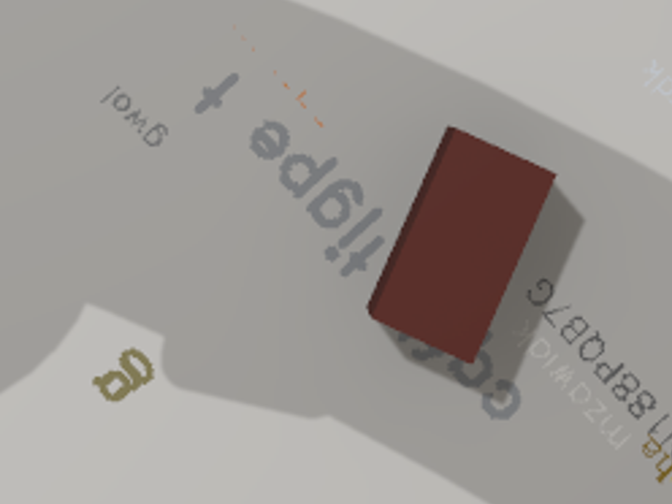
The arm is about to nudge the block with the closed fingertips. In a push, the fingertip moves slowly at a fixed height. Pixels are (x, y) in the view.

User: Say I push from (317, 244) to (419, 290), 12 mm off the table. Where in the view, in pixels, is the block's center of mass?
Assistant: (459, 241)

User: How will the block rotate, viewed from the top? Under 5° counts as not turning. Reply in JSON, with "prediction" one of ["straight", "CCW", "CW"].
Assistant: {"prediction": "CCW"}
